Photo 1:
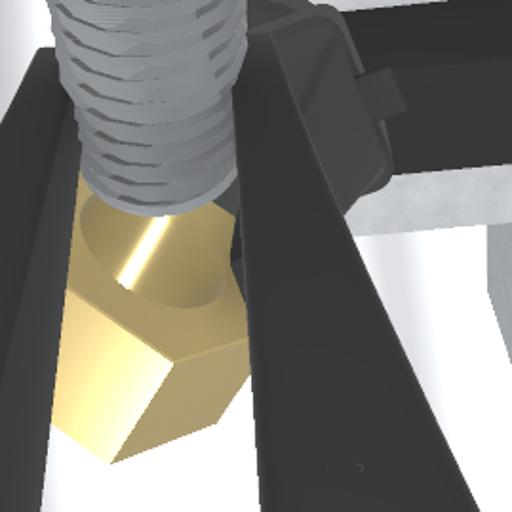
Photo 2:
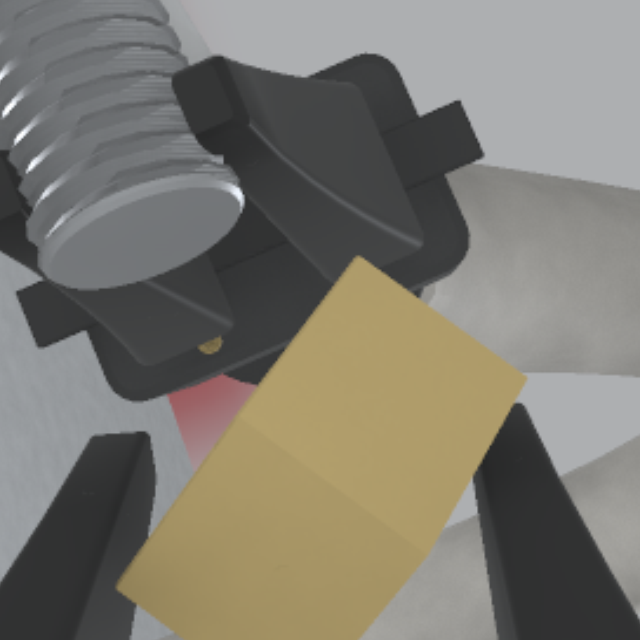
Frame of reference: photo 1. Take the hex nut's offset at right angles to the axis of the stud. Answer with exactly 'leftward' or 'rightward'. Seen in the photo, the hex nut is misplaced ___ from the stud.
leftward
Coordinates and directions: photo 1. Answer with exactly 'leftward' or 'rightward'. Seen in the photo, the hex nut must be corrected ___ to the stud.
rightward
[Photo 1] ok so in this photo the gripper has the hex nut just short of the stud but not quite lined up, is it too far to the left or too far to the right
too far to the left
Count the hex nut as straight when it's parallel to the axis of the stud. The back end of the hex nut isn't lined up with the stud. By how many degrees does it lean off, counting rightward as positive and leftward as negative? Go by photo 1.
-30°
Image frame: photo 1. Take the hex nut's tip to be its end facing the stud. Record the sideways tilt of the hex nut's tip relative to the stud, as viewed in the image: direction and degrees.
Right, 30°
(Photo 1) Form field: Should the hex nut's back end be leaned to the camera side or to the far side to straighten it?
The back end should be leaned 15° to the far side.
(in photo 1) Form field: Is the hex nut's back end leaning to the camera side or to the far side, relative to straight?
The back end leans 15° to the camera side.
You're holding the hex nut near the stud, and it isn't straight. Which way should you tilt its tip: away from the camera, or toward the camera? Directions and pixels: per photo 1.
toward
